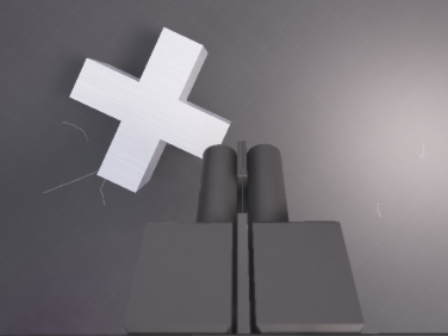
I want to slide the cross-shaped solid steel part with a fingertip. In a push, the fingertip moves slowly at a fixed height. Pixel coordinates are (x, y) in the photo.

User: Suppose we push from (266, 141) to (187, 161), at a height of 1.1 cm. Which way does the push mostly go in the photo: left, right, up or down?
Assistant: left

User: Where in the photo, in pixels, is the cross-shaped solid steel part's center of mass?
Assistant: (156, 110)

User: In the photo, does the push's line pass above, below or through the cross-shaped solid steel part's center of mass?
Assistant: Below it

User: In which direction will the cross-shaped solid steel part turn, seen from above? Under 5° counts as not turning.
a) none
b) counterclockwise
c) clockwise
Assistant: c
